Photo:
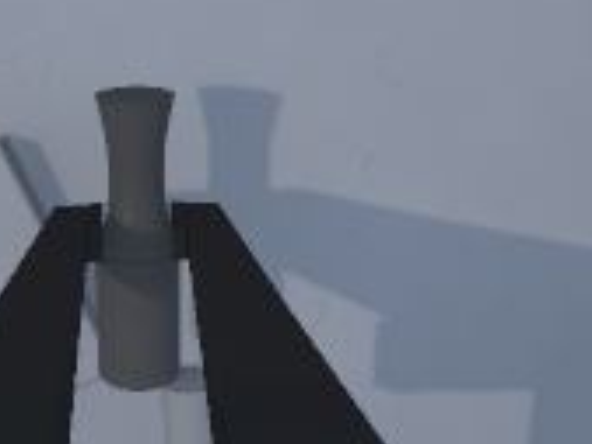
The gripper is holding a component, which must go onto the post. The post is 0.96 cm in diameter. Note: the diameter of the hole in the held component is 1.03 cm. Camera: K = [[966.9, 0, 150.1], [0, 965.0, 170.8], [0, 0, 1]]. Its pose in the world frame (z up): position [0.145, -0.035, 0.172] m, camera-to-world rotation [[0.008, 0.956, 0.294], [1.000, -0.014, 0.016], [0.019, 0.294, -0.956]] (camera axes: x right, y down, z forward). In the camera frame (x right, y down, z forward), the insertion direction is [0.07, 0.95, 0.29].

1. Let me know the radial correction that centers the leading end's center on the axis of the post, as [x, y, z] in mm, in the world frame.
[-0.5, 8.1, 0.0]
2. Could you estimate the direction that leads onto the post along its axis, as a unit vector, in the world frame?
[1.00, 0.06, 0.00]
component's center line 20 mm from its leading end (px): (137, 260)
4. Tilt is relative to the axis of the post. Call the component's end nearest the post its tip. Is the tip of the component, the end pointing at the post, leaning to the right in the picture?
No
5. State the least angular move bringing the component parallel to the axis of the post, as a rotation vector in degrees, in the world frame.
[0, 0, 3]
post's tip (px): (188, 379)
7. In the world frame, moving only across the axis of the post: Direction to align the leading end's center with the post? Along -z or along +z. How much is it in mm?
0.0 mm
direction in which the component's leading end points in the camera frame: [0.01, 0.96, 0.29]
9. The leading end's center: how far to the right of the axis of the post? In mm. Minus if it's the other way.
-8.1
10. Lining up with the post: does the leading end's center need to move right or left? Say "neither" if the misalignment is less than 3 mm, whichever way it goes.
right
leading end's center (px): (139, 371)
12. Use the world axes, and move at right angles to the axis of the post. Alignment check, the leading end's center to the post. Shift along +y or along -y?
+y
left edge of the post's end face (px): (160, 381)
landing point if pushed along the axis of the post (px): (140, 382)
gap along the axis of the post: 2.1 mm
